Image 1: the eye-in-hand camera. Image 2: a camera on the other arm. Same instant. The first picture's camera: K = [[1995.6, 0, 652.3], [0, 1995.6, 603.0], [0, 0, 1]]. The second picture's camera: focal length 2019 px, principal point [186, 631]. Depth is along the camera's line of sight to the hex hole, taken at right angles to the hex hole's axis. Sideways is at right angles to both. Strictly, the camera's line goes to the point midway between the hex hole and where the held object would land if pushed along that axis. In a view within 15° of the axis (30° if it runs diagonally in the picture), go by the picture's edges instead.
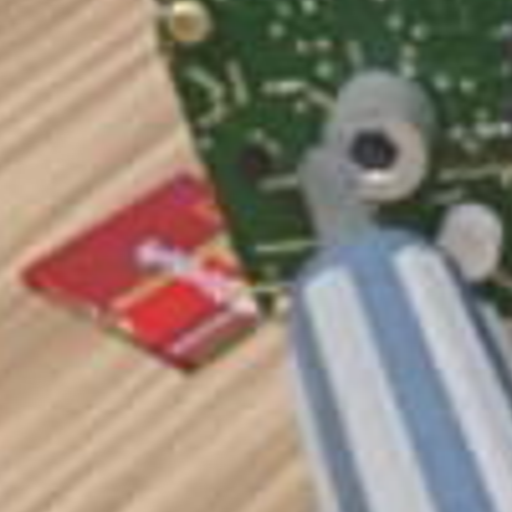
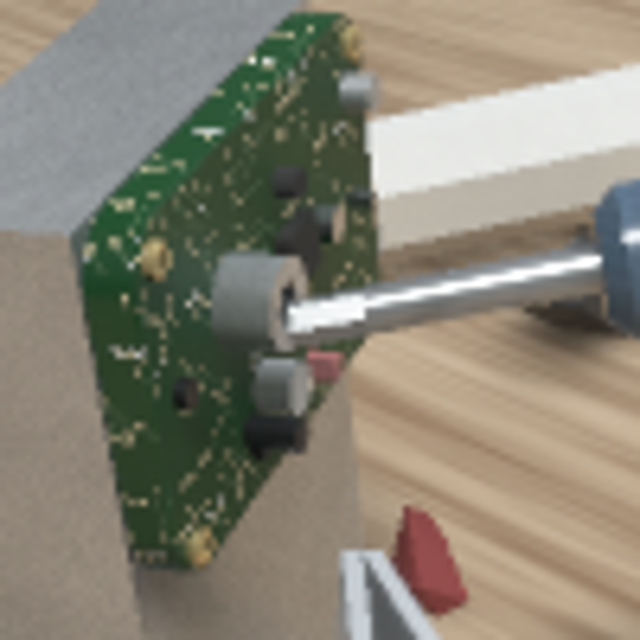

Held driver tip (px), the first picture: [324, 168]
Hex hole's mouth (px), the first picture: [373, 154]
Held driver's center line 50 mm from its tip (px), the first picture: [391, 346]
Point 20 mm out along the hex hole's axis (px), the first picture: [343, 244]
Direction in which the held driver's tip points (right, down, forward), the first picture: [-0.27, -0.54, 0.80]
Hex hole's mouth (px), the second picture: [289, 304]
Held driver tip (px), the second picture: [290, 324]
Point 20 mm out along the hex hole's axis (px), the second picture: [430, 316]
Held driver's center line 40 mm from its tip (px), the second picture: [595, 268]
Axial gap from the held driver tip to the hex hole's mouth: 2.5 mm
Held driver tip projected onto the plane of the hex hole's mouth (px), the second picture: [273, 323]
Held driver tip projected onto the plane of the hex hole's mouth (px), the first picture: [328, 157]
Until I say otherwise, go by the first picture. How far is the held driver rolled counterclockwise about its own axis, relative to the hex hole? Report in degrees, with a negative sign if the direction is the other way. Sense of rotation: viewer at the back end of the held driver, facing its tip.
-10
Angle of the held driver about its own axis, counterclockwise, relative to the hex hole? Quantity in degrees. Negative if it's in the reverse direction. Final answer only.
-10
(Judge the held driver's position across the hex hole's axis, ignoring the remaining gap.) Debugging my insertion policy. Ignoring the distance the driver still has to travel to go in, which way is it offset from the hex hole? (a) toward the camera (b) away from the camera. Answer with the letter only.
b
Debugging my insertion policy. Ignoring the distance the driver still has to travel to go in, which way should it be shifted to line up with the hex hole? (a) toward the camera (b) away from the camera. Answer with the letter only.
a
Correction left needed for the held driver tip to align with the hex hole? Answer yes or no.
No
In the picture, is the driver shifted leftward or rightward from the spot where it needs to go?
It's shifted leftward.
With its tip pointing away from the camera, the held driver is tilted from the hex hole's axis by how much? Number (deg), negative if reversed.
16
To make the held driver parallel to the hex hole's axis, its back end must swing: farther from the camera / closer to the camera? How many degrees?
Farther, 16°
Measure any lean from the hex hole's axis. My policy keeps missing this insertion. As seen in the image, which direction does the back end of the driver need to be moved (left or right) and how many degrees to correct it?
Left, 15 degrees
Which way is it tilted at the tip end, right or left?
left
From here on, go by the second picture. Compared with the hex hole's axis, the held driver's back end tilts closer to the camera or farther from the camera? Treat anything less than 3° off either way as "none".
Farther
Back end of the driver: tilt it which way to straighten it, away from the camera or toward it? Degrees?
Toward the camera, 16°
